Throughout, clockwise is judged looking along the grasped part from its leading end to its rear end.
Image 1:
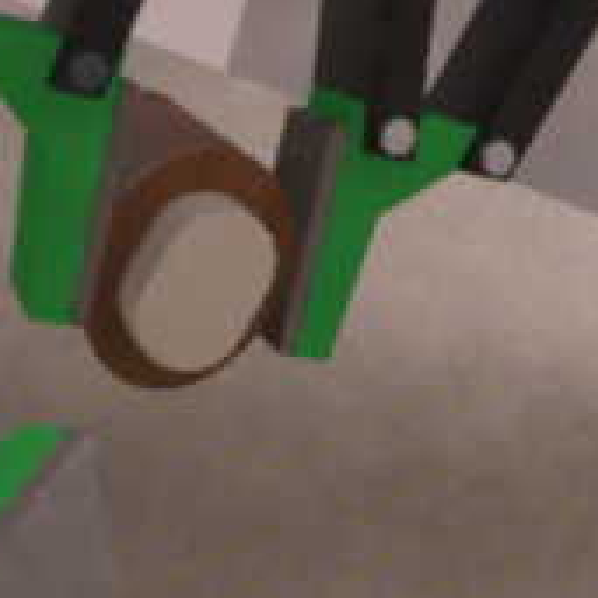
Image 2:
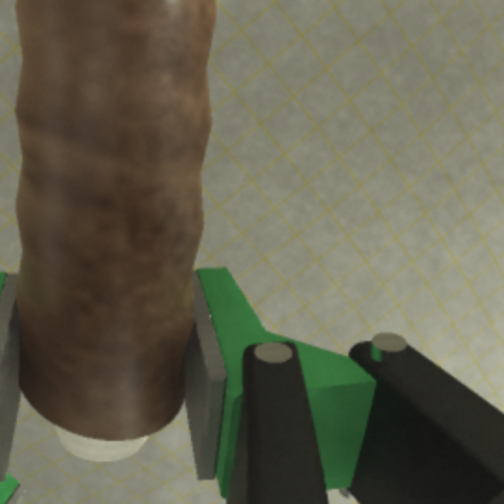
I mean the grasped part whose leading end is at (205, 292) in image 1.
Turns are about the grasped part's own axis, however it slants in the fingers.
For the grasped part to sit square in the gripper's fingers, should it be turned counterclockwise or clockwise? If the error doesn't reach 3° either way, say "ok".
counterclockwise
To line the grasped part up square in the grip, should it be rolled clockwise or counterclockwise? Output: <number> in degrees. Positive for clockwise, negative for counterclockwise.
-17
